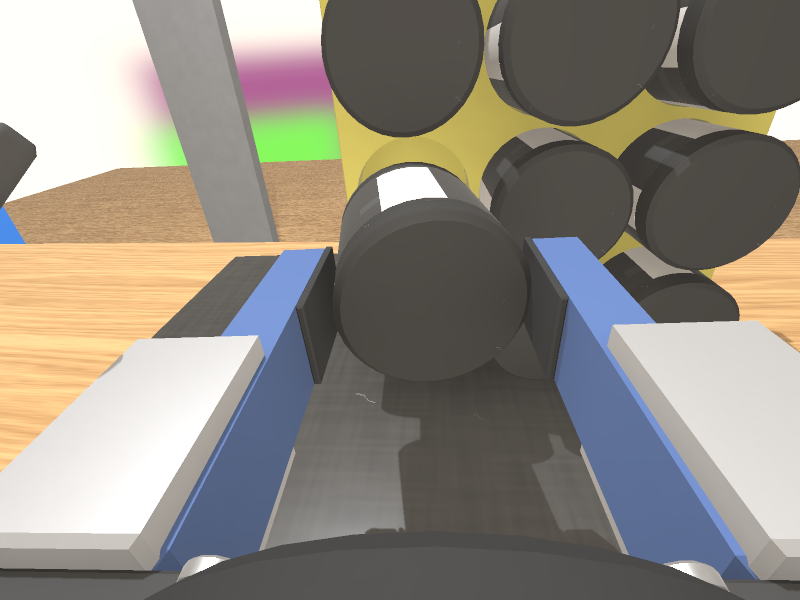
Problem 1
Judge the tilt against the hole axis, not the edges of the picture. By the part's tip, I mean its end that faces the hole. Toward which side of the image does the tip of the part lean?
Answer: Left
